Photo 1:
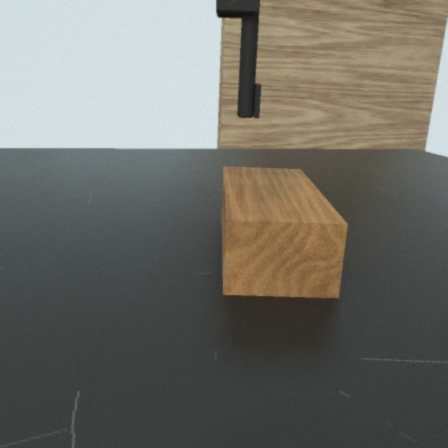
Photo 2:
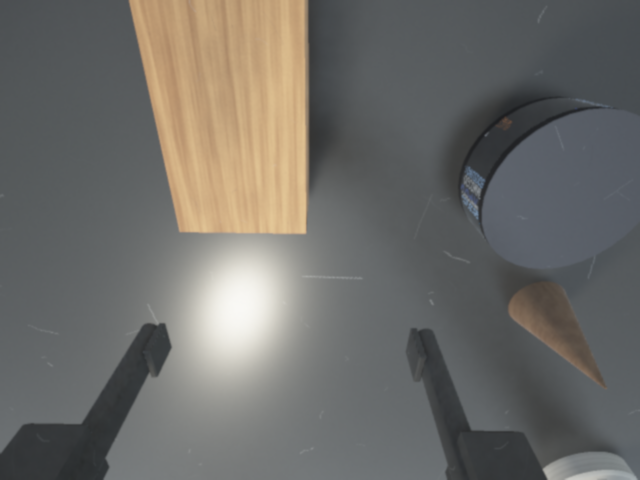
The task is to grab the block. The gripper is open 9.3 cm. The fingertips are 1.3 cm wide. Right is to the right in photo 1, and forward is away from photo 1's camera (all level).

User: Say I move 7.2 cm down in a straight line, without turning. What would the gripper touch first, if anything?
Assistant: Nothing
